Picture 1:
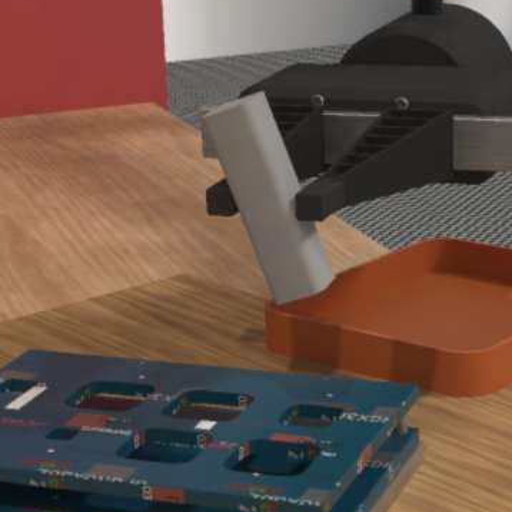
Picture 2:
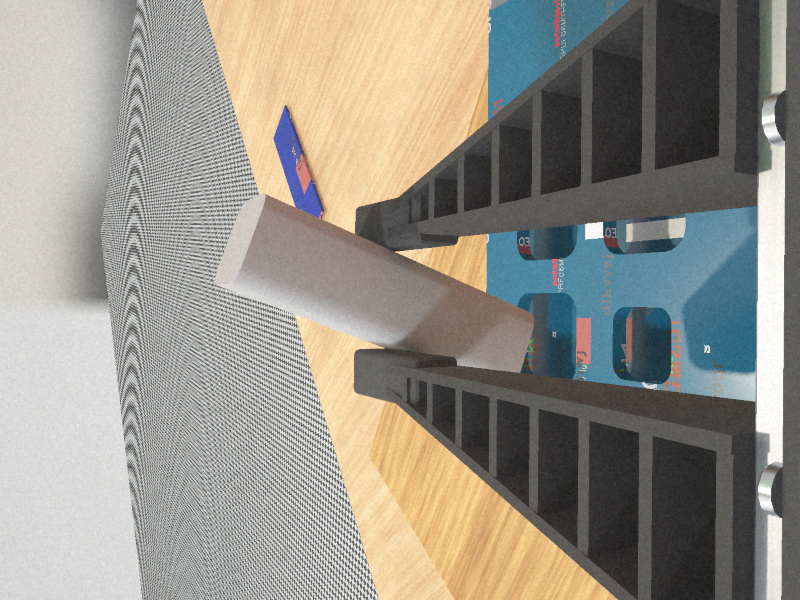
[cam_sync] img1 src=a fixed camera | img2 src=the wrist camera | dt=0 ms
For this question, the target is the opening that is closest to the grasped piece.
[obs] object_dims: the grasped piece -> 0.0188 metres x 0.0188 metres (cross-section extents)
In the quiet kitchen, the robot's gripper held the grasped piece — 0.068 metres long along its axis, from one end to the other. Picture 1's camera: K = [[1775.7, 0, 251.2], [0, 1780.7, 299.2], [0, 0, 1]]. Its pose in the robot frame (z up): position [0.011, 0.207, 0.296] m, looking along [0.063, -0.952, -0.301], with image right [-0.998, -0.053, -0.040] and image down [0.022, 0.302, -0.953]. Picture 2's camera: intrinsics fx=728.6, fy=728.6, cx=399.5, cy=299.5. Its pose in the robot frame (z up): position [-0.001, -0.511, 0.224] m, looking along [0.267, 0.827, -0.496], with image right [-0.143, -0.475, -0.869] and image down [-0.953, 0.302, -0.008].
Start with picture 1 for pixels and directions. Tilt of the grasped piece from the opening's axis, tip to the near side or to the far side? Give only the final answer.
near side

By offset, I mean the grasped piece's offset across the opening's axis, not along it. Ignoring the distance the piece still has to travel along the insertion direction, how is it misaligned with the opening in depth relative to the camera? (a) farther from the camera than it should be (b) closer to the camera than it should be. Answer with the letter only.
b

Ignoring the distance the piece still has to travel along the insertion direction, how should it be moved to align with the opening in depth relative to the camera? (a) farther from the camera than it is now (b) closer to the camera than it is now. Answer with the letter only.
a
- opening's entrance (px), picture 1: [310, 415]
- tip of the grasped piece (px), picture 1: [305, 290]
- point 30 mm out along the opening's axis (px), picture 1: [308, 334]
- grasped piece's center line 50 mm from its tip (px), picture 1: [252, 155]
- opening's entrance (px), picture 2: [640, 344]
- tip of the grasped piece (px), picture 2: [502, 348]
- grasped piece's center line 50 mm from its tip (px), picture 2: [319, 273]
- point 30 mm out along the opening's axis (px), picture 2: [556, 347]
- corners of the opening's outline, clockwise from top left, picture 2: [612, 306], [671, 307], [671, 386], [612, 378]
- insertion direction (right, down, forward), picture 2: [0.87, 0.01, 0.50]
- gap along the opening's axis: 46.2 mm
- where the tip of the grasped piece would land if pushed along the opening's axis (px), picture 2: [638, 344]
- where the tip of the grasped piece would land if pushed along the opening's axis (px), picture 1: [309, 416]

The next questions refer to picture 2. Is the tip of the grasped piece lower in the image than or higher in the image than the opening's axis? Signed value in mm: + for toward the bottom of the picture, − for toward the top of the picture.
-0.1
